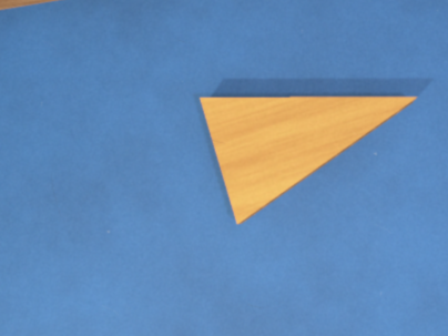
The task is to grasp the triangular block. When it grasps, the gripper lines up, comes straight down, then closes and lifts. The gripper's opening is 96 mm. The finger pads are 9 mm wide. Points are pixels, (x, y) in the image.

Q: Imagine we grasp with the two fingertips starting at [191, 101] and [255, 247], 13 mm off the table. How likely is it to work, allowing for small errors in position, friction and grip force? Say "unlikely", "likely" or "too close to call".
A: too close to call
